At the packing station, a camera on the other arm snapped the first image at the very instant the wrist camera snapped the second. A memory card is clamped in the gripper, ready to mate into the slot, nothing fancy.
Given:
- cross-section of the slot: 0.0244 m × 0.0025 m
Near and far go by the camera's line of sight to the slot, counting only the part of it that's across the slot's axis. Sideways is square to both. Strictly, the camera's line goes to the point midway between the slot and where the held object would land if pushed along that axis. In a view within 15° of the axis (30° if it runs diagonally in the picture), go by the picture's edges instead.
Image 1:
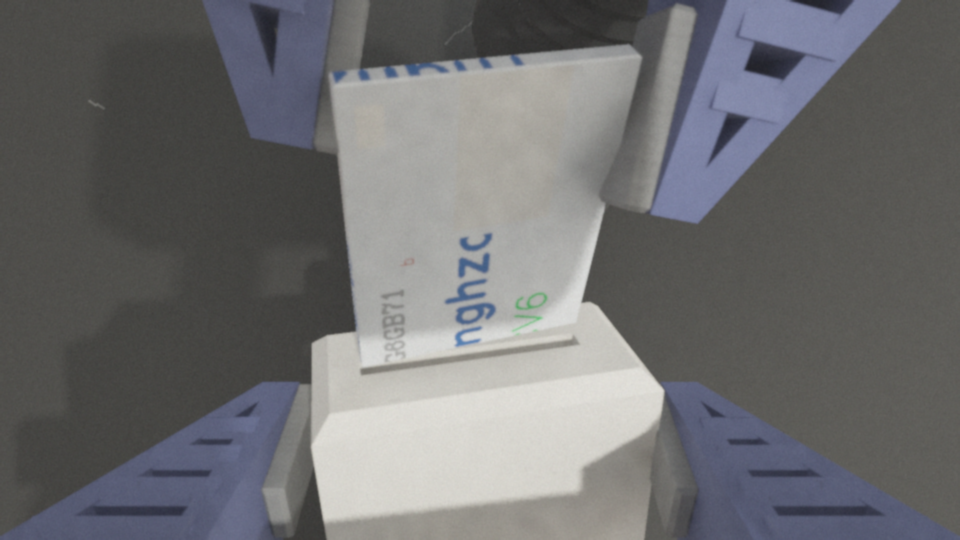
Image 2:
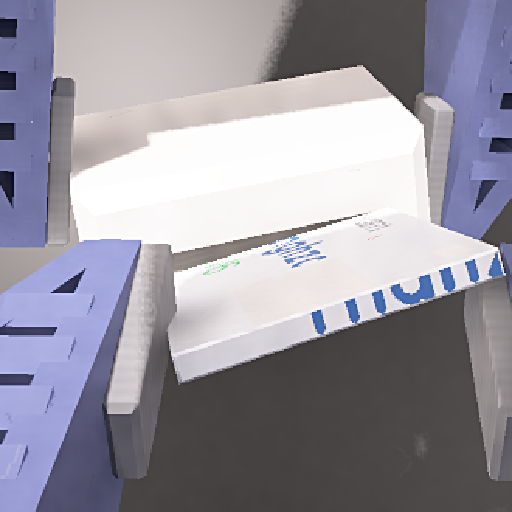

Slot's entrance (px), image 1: (471,353)
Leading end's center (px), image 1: (470,337)
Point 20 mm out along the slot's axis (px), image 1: (467,179)
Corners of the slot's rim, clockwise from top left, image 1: (359,362), (572,333), (580,344), (360,375)
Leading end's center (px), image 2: (278,251)
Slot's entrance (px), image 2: (273,243)
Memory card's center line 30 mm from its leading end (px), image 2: (338,308)
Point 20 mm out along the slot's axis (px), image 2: (320,346)
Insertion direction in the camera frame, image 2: [-0.26, -0.30, 0.92]
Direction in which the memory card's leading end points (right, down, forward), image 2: [-0.20, 0.02, 0.98]
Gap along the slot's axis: 2 mm
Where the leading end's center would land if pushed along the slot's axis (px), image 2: (274,242)
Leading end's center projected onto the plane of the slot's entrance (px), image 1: (471,353)
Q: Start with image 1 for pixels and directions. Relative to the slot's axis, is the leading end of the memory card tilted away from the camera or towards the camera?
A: Away
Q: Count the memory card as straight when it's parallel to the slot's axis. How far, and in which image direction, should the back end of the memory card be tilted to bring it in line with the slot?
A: 3.9° to the left
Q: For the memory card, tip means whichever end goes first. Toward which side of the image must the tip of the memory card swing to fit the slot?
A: Right
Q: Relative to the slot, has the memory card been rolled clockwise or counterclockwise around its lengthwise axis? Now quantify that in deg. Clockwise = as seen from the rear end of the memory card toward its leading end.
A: Counterclockwise, 5.5°
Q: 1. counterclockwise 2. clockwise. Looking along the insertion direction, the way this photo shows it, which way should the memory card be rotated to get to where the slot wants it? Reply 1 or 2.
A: 2
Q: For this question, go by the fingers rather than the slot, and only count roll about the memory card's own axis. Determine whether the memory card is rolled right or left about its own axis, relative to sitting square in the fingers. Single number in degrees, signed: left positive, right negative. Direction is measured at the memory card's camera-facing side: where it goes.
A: -16.5
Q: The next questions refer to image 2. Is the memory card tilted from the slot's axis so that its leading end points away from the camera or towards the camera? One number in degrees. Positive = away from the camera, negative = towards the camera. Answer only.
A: 18.1
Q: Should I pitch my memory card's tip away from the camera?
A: No.
